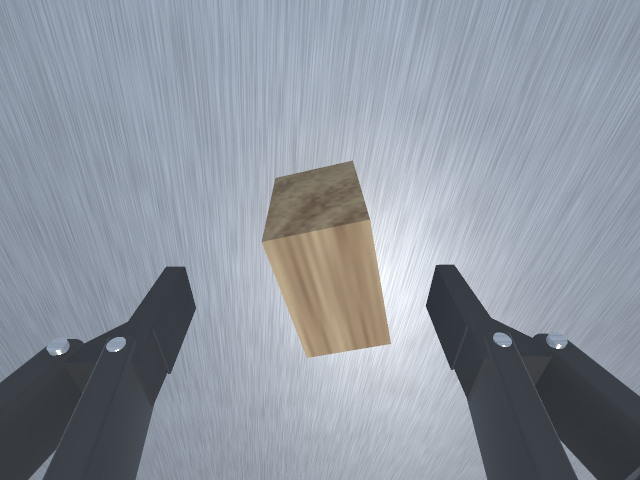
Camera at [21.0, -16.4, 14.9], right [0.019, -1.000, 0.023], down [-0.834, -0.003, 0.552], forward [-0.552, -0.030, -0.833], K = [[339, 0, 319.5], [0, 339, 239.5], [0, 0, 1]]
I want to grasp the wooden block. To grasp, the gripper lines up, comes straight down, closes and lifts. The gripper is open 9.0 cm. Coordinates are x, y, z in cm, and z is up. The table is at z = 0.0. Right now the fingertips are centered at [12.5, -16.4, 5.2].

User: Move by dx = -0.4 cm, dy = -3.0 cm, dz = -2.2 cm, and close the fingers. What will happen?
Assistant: It's held firmly, and lifts cleanly.

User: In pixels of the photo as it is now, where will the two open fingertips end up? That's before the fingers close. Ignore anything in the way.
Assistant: [277, 261] and [480, 260]
